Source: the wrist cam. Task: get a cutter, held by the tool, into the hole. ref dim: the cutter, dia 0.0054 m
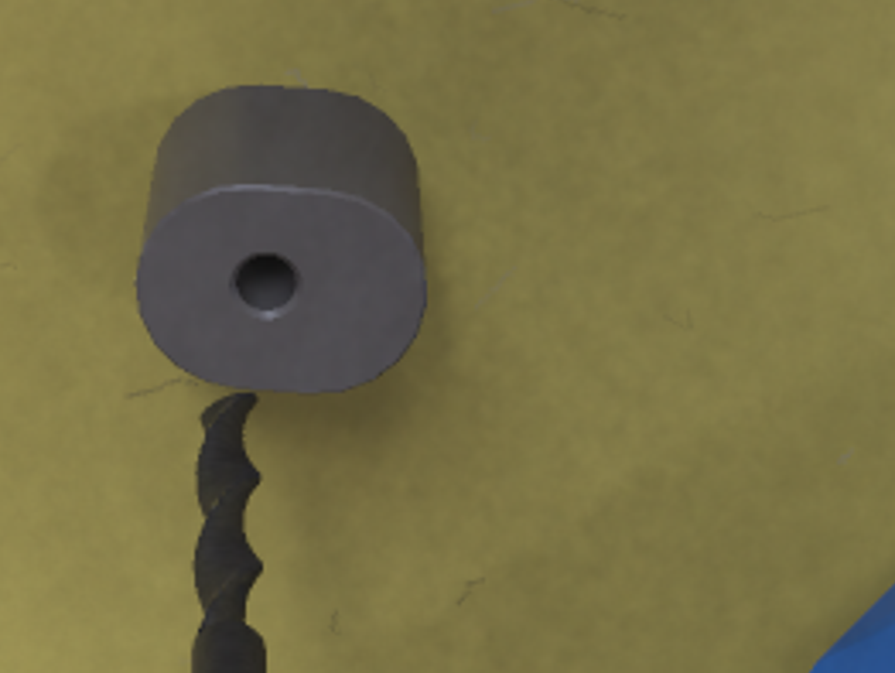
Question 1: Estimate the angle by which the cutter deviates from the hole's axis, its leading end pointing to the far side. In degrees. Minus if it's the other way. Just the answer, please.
-1.3
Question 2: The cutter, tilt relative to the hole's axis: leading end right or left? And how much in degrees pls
2.1° left
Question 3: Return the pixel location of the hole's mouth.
(266, 285)
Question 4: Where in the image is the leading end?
(228, 409)
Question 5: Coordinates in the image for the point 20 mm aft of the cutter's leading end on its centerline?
(228, 532)
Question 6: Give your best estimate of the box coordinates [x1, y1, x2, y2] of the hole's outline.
[236, 258, 296, 313]
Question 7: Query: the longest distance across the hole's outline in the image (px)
60
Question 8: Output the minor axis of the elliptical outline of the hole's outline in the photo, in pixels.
55
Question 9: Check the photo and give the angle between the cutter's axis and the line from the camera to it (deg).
28.8
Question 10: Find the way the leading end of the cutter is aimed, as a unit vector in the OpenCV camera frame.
[0.00, -0.55, 0.83]
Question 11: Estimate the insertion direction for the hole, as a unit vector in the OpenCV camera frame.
[0.03, -0.53, 0.85]
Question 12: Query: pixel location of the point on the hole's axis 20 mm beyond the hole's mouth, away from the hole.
(261, 382)
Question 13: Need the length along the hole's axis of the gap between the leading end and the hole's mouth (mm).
25.8
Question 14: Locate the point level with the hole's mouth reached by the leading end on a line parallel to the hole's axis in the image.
(238, 281)
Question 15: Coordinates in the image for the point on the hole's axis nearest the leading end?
(259, 413)
